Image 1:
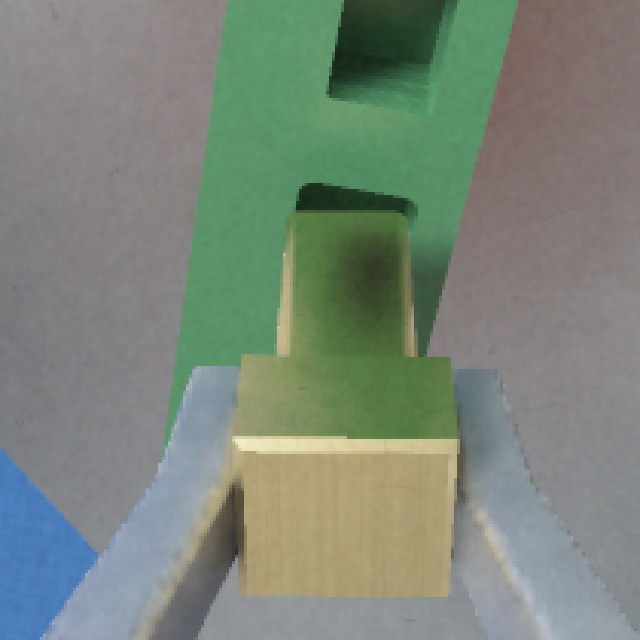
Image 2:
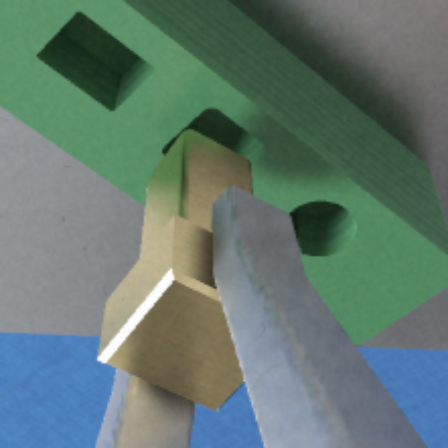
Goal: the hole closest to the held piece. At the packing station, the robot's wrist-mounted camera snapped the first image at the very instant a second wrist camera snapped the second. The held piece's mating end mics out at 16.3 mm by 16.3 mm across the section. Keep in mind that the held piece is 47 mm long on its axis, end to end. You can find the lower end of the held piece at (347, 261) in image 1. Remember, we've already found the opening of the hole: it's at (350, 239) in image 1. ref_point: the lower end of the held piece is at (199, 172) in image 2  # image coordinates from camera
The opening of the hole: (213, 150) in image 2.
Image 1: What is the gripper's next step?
Swing the held piece's tail end 3° left, pivoting on its tip. Turn it 9° clockwise, as seen from its tail end. Shift the held piece 3.2 mm farther from the camera. Then guide it straight in.
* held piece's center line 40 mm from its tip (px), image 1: (345, 479)
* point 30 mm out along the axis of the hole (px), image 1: (337, 377)
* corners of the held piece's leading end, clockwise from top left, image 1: (286, 211), (409, 212), (405, 310), (288, 309)
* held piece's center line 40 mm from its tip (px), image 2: (196, 316)
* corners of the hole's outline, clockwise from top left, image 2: (157, 152), (211, 103), (270, 149), (216, 194)
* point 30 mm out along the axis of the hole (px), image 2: (209, 247)
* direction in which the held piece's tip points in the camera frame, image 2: [0.00, -0.47, 0.88]
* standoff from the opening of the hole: 10.0 mm
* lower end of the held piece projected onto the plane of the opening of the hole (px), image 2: (201, 143)
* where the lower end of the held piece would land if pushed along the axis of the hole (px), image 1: (351, 221)
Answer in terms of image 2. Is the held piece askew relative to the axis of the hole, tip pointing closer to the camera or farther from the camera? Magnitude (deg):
farther, 2°
